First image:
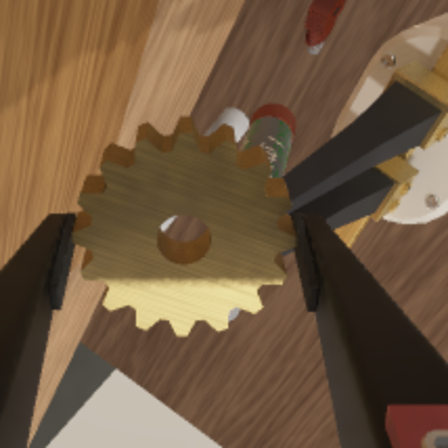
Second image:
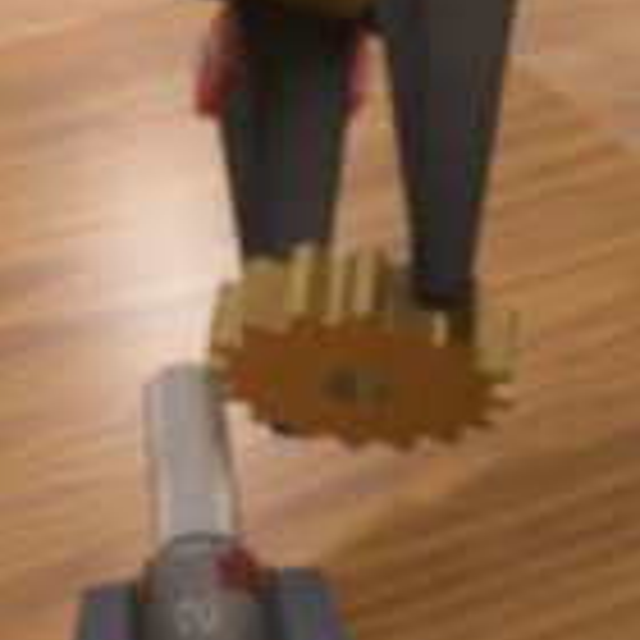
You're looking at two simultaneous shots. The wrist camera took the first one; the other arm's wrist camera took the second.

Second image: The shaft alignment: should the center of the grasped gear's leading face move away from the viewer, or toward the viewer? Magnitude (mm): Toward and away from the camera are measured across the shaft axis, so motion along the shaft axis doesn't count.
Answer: Toward, 17.4 mm
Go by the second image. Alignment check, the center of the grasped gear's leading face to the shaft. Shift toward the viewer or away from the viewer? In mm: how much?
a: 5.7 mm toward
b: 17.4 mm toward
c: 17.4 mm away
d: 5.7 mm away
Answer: b
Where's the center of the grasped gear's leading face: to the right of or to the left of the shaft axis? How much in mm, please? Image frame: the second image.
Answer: Right, 22.4 mm
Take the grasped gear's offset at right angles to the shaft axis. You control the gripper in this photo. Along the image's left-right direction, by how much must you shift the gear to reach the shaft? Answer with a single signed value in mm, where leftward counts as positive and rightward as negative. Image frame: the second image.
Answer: +22.4 mm
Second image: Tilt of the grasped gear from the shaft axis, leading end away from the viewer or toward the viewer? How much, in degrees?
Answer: Away, 7 degrees
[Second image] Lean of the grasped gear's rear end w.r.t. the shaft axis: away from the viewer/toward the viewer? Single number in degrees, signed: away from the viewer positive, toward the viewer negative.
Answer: -7
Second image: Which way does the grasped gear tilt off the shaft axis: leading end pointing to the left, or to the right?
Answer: Left
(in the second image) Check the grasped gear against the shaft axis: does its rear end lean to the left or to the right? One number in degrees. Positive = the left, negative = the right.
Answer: -15
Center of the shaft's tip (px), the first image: (216, 309)
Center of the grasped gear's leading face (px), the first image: (184, 218)
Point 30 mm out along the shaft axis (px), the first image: (186, 405)
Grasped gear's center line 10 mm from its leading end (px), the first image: (183, 239)
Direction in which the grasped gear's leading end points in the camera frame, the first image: [0.02, -0.42, 0.91]
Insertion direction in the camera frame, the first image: [0.24, -0.56, 0.80]
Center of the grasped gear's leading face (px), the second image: (356, 388)
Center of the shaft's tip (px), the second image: (182, 378)
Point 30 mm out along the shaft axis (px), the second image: (165, 203)
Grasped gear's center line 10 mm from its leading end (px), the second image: (362, 325)
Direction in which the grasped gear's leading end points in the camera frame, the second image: [-0.17, 0.85, -0.49]
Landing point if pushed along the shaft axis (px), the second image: (364, 426)
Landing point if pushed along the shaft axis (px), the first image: (190, 202)
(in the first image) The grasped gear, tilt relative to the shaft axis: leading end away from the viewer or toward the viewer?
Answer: Away
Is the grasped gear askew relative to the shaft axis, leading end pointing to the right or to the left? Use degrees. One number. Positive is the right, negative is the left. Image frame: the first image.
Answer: -10
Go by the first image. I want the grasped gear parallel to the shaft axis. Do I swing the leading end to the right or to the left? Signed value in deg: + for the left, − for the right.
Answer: -10
